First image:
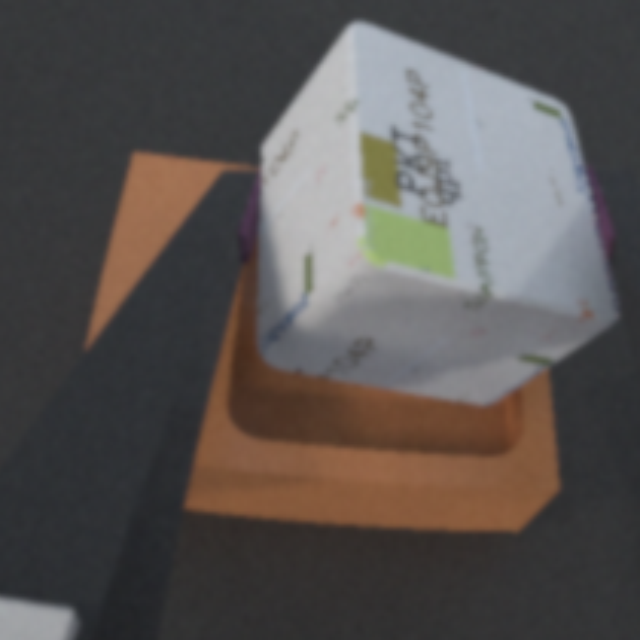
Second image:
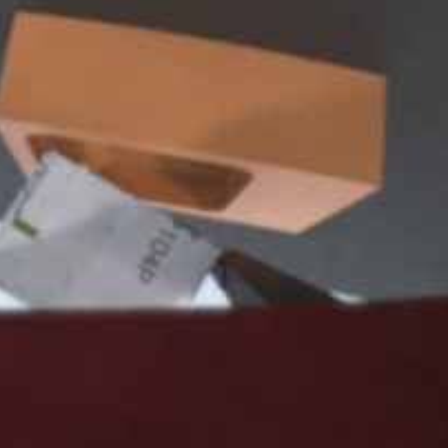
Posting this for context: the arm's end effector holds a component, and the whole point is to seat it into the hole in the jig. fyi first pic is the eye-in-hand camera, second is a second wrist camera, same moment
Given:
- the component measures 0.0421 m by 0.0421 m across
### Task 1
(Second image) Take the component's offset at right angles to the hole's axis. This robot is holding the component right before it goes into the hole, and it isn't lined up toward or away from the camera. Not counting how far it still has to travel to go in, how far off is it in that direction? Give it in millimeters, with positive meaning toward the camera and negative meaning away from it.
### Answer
-4.0 mm
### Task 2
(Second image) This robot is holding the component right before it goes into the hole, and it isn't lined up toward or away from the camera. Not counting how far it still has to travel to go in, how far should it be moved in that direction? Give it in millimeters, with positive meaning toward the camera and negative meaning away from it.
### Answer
+4.0 mm
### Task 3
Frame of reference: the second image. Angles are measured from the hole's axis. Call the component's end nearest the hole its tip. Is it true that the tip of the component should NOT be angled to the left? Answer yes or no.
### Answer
no
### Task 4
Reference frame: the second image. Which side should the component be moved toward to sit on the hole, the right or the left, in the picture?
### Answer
left
